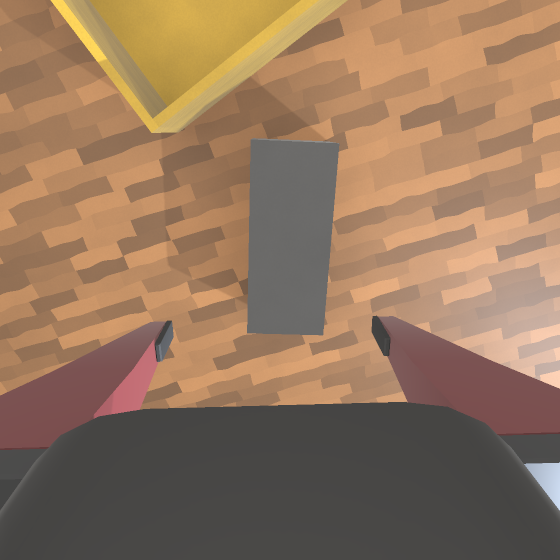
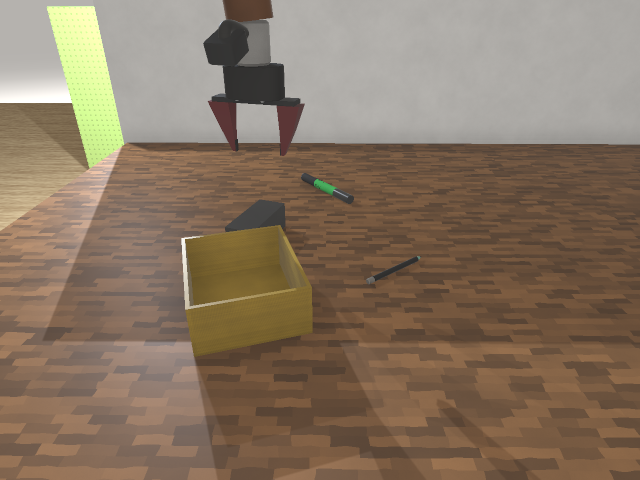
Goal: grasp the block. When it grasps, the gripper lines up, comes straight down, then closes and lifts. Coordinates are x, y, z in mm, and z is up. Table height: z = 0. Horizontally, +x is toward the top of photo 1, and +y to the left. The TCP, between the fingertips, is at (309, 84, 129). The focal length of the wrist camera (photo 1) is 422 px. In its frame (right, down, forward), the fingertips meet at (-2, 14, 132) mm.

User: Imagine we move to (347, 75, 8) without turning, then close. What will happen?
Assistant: It's held firmly, and lifts cleanly.

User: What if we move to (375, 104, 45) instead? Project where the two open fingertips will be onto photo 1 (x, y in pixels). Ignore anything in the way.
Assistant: (156, 113) and (295, 111)

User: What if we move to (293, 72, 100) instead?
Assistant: (223, 331) and (381, 327)

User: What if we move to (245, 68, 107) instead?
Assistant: (237, 444) and (387, 440)

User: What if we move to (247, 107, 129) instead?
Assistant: (124, 486) and (297, 480)
